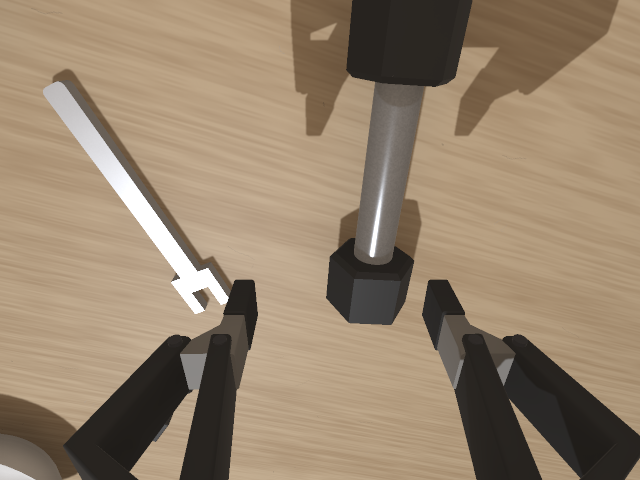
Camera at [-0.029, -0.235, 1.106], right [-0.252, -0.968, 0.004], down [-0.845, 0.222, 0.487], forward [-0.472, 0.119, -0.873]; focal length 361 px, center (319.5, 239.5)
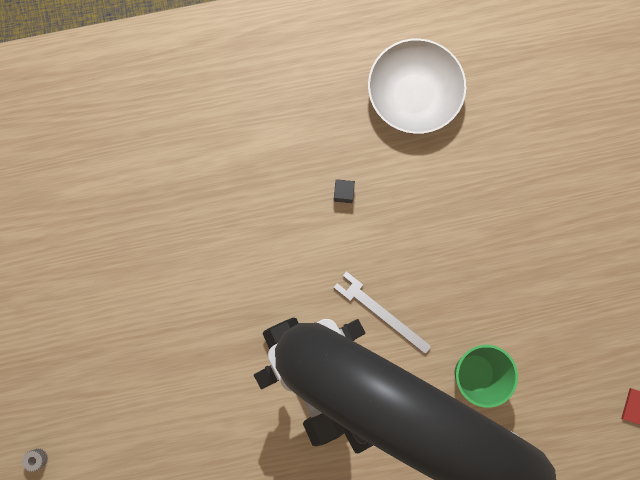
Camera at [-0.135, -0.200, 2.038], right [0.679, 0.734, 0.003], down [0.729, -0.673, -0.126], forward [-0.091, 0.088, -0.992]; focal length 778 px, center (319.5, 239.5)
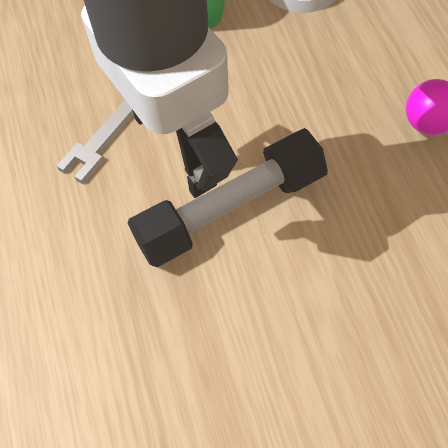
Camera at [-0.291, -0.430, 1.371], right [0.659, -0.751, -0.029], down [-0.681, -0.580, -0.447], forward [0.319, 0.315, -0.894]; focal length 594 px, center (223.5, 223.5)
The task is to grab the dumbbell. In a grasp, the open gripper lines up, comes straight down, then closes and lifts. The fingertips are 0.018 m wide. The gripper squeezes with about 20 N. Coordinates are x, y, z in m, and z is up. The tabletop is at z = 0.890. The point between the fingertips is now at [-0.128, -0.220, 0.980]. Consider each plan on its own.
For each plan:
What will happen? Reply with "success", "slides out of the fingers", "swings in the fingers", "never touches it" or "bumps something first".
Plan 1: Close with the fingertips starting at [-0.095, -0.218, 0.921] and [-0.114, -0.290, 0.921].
slides out of the fingers
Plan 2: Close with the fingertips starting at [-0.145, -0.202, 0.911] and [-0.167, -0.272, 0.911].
swings in the fingers
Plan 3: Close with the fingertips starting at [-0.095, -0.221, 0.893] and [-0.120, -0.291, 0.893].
success
